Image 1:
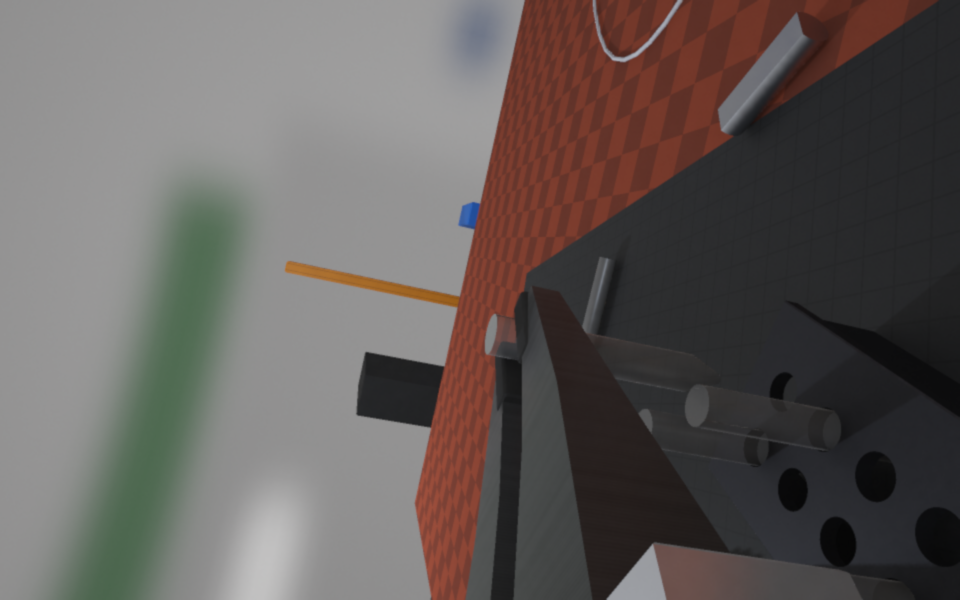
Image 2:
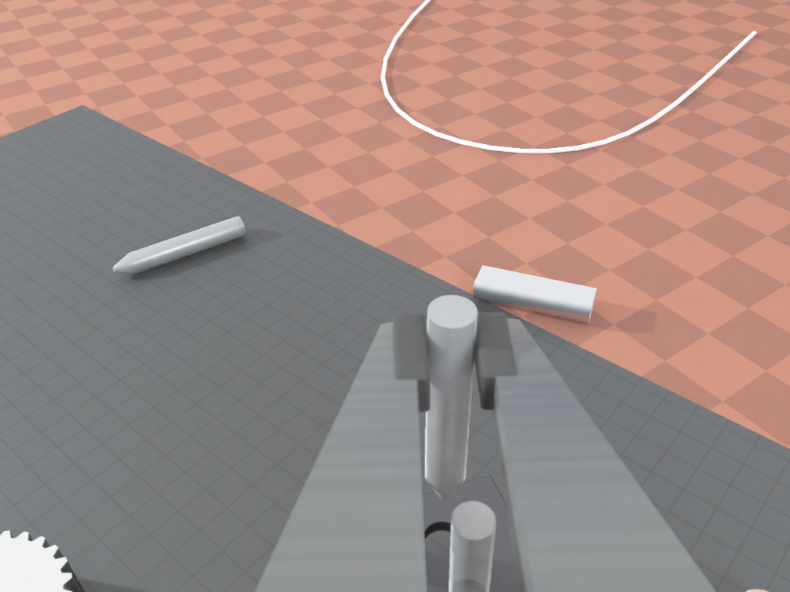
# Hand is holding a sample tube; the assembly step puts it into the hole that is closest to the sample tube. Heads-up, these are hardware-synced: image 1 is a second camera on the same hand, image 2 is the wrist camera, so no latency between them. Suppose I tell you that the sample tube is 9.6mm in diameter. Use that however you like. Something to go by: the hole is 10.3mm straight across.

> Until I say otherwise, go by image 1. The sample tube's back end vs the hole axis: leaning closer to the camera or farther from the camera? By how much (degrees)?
1° closer
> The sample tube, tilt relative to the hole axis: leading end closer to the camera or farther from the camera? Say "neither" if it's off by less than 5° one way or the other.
neither
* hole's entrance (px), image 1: [782, 391]
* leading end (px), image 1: [718, 379]
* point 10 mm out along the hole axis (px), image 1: [748, 385]
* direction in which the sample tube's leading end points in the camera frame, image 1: [0.96, 0.20, 0.21]
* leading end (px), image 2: [444, 495]
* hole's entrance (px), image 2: [442, 538]
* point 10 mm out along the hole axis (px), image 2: [443, 516]
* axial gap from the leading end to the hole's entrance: 19 mm
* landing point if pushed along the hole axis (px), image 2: [443, 539]
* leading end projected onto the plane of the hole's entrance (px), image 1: [783, 392]
